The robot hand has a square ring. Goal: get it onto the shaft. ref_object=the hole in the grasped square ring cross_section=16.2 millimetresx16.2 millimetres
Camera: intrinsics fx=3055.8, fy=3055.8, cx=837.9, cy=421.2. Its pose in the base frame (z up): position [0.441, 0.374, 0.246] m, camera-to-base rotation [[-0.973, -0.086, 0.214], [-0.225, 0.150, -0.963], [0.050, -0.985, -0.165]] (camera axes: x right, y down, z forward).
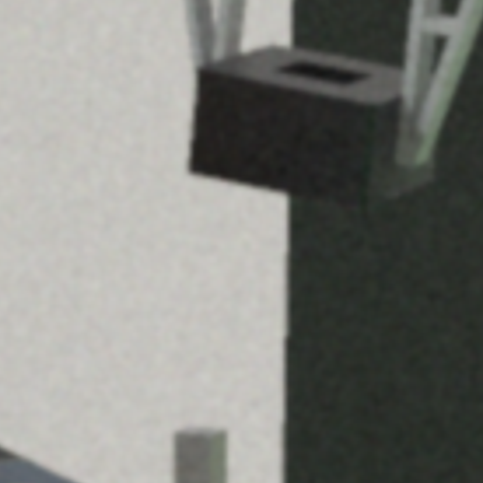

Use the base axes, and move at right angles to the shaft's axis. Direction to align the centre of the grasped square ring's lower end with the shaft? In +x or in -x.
+x
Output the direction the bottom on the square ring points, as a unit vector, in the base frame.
[0.13, -0.09, -0.99]
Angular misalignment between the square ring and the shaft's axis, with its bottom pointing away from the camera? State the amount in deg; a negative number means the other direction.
8
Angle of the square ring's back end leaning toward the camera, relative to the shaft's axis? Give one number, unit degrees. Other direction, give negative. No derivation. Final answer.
8
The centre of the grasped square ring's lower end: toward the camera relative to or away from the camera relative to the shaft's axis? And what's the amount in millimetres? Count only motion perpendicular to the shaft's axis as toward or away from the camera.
Hard to tell from this view: somewhere between 3.0 mm away and 20.0 mm away. I'd look again from closer, or from another side.
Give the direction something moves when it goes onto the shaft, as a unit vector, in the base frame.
[0.00, 0.00, -1.00]
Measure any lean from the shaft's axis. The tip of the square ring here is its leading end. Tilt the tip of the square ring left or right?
Right
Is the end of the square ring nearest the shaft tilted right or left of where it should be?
left
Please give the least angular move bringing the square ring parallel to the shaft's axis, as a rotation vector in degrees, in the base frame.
[5, 7, 0]
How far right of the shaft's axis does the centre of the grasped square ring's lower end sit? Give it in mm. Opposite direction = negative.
21.1
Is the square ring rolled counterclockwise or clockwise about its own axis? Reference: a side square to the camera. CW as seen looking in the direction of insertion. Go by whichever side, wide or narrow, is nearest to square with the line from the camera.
Clockwise
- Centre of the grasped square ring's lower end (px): (311, 176)
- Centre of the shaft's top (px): (200, 430)
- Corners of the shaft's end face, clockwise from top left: (173, 431), (190, 425), (228, 429), (211, 435)
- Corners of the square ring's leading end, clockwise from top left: (183, 173), (262, 144), (433, 180), (363, 211)
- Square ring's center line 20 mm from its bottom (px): (322, 80)
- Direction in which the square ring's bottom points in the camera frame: [-0.15, 0.95, 0.28]
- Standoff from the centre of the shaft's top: 50.9 mm
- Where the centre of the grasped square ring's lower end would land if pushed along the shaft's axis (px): (306, 423)
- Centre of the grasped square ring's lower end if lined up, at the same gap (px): (205, 178)
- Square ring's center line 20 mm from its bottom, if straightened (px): (313, 78)
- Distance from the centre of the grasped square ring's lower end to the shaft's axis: 23.8 mm
